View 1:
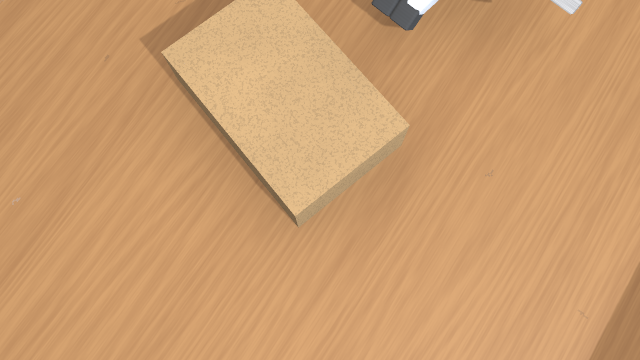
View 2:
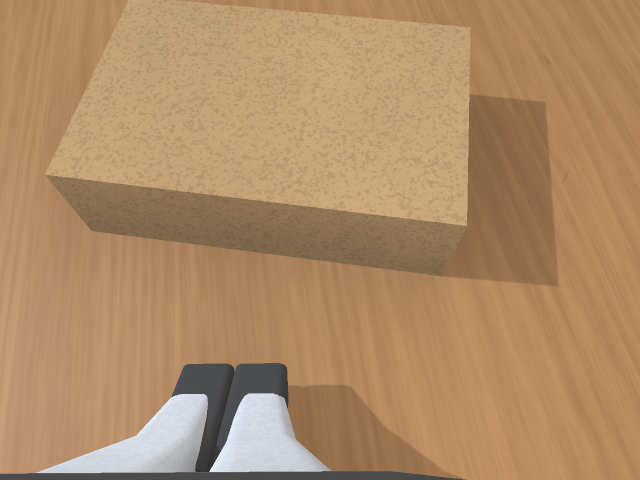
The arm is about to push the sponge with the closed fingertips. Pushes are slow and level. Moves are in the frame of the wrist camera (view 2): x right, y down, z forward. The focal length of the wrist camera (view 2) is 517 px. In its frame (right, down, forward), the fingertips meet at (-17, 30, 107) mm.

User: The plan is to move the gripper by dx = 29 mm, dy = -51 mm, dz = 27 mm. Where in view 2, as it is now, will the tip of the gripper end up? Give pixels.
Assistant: (364, 158)

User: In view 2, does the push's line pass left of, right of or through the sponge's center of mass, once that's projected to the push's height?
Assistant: Right of it

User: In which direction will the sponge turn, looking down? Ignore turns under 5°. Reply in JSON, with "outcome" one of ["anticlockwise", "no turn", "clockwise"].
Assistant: {"outcome": "anticlockwise"}
